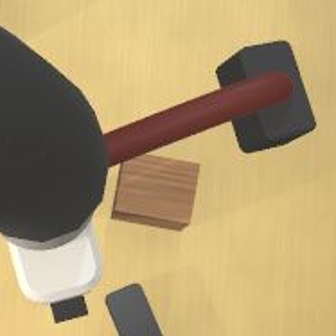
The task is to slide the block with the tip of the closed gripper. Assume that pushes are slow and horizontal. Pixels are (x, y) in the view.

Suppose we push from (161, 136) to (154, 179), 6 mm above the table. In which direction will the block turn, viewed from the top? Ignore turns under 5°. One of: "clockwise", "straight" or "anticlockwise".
straight
